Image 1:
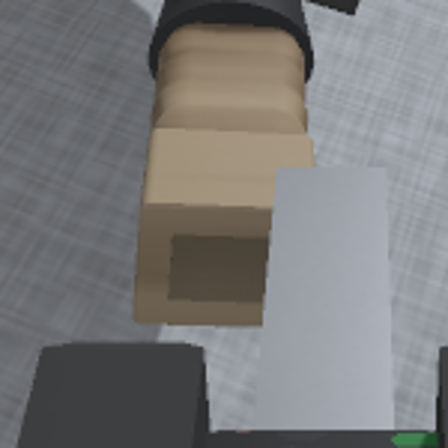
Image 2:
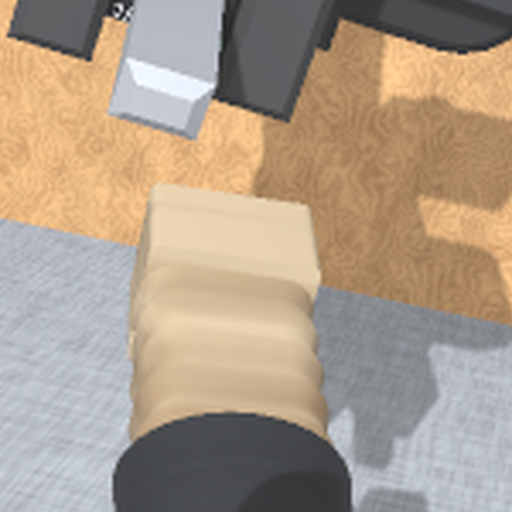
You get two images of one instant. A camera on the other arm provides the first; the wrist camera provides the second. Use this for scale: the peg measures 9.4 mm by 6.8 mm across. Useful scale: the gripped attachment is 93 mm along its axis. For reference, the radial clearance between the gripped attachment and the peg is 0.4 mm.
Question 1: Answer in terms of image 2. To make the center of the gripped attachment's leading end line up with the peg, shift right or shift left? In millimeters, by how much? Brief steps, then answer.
Leading end at x=219, y=248, peg at x=160, y=107
Gap along the axis ≈ 3.1 mm
Pushed straight on, it lands at x=220, y=232
Its miss has a component of 73.4 px right
Scale that way ≈ 9.84 px/mm
Offset = 73.4 / 9.84 = 7.5 mm
Answer: left, 7.5 mm

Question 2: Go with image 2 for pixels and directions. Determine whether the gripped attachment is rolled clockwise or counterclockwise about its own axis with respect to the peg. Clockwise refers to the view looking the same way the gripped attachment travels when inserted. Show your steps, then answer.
Across its leading end, its midline runs from x=139, y=237 to x=297, y=259
Matched to the peg, that would run from x=141, y=229 to x=295, y=267
So it's rolled about 6° counterclockwise
Answer: counterclockwise

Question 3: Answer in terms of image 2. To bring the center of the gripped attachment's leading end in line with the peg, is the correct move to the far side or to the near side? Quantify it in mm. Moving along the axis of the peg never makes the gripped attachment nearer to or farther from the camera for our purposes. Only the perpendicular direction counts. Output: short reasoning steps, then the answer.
Image 2: leading end at x=219, y=248, peg at x=160, y=107
Image 1: leading end at x=224, y=269, peg at x=332, y=186
Let g be the gap along the axis, d the offset away from image 2's camera, and s the offset to the right in image 2
s ≈ 7.5 mm
In image 2 it looks 13.4 mm out along the axis: 0.45 g + 0.89 d - 0.05 s = 13.4
In image 1 it looks -7.6 mm out along the axis: 0.63 g - 0.76 d + 0.14 s = -7.6
Solving: g = 3.1 mm, d = 13.9 mm
Answer: near side, 13.9 mm

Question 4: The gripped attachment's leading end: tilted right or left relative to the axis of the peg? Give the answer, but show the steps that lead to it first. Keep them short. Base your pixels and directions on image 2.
Leading end at x=219, y=248
30 mm back along its center line: x=231, y=447
If it were straight, that would be at x=206, y=438
The difference has a component of 25.2 px right
At about 11.83 px/mm, that's 25.2 / 11.83 = 2.1 mm
Its tail end leans asin(2.1 / 30) = 4° that way, so its leading end points left
Answer: left

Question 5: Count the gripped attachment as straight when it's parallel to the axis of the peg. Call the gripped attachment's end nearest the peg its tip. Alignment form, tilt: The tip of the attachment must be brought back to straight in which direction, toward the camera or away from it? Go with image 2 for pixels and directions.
The tip must be brought back 2° away from the camera.

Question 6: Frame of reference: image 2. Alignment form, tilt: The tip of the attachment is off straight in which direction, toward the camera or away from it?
The tip is off straight by 2° toward the camera.

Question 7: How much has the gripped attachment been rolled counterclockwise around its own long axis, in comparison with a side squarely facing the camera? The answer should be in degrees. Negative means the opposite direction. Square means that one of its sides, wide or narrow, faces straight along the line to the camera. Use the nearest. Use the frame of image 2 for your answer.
-14
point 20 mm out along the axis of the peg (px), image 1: x=335, y=56
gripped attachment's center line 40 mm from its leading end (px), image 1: x=232, y=35
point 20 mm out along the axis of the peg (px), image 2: x=143, y=210
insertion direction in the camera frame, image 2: [-0.04, -0.47, 0.88]
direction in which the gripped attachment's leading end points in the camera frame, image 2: [-0.10, -0.50, 0.86]
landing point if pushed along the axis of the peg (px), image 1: x=221, y=294

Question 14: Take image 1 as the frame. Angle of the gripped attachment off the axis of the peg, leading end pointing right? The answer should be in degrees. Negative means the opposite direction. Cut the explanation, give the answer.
4

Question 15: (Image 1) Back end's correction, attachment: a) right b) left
a
